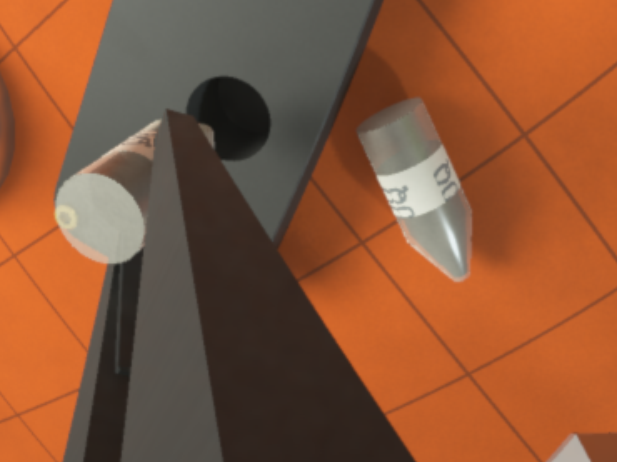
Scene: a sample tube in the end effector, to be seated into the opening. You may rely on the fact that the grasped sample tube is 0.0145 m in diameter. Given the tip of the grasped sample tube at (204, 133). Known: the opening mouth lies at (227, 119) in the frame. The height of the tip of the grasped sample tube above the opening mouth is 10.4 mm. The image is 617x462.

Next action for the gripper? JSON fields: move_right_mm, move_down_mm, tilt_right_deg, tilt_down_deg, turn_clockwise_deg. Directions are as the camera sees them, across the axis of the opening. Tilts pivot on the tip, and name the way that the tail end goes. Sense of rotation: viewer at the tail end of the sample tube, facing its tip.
{"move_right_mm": 0.6, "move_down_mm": 0.5, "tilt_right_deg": 0, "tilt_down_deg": 0, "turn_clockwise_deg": 0}
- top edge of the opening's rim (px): (228, 76)
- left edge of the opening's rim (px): (185, 113)
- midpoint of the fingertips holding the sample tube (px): (150, 178)
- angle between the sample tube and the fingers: 27.6°
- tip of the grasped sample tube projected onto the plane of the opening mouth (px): (224, 116)
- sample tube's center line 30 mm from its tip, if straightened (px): (129, 195)
